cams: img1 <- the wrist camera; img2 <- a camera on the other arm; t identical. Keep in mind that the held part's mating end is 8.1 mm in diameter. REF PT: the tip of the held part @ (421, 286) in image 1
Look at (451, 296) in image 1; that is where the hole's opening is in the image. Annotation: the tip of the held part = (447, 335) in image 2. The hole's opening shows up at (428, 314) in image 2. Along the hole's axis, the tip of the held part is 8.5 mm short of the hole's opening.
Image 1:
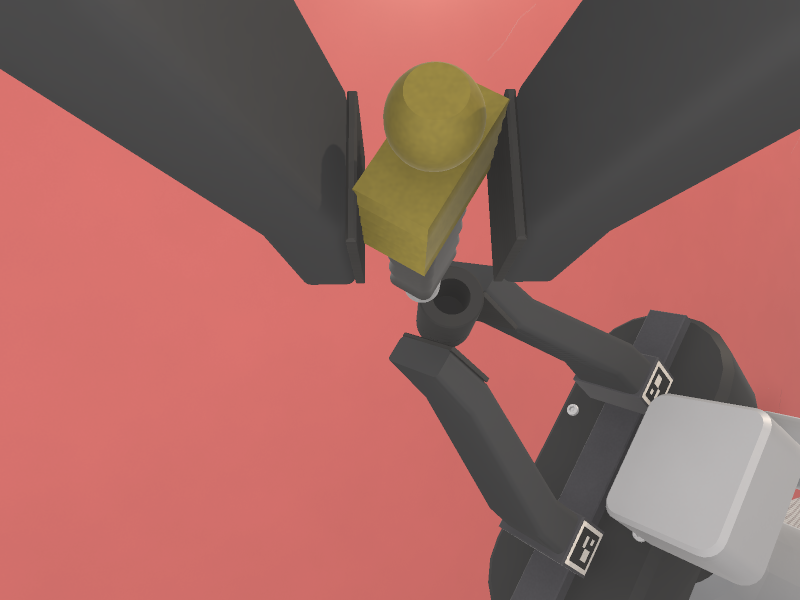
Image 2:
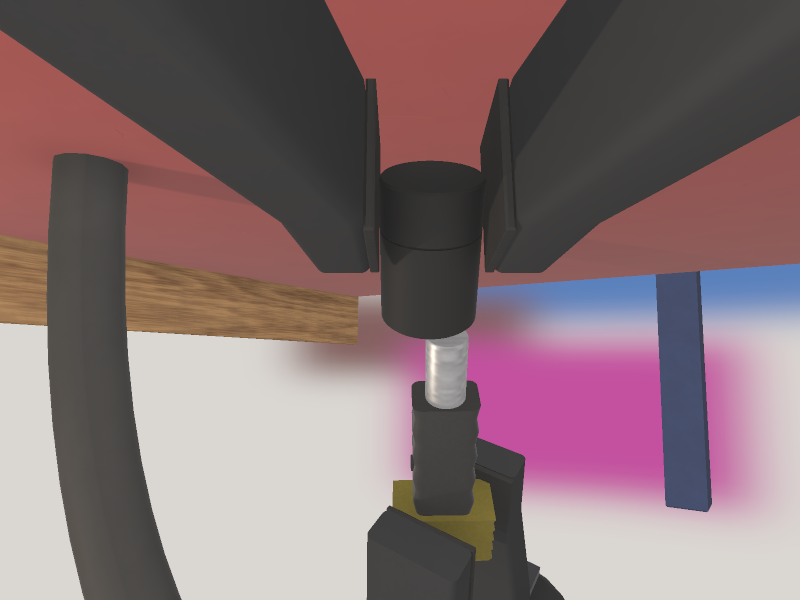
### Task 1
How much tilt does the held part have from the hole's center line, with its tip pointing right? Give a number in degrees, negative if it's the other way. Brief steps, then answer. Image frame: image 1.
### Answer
Tip at (421, 286)
50 mm back along its center line: (429, 180)
If it were straight, that would be at (434, 175)
The difference has a component of 4.1 px left
At about 7.07 px/mm, that's 4.1 / 7.07 = 0.6 mm
Its back end leans asin(0.6 / 50) = 1° that way, so its tip points right
=> +1

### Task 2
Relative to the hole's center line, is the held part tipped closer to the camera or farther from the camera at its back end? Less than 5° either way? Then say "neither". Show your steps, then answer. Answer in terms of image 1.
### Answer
If it were straight, the held part would be seen about 18° from end-on
It's seen about 17° from end-on
Its back end leans 18 - 17 = 1° closer to the camera, so its tip points farther from the camera
=> neither

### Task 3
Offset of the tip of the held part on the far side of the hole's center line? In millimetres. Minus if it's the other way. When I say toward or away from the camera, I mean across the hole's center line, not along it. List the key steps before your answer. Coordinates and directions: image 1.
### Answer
Image 1: tip at (421, 286), hole at (451, 296)
Image 2: tip at (447, 335), hole at (428, 314)
Let g be the gap along the axis, d the offset away from image 1's camera, and s the offset to the right in image 1
s ≈ -7.3 mm
In image 1 it looks 0.3 mm out along the axis: 0.31 g + 0.95 d + 0.08 s = 0.3
In image 2 it looks 3.8 mm out along the axis: 0.85 g - 0.14 d + 0.51 s = 3.8
Solving: g = 8.5 mm, d = -1.9 mm
=> -1.9
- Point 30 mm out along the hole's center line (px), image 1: (465, 249)
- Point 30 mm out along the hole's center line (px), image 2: (424, 444)
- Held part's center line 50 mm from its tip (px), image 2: (442, 514)
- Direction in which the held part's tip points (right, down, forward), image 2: [-0.02, -0.86, -0.51]
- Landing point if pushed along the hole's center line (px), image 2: (449, 295)
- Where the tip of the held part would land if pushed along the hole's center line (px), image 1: (420, 297)
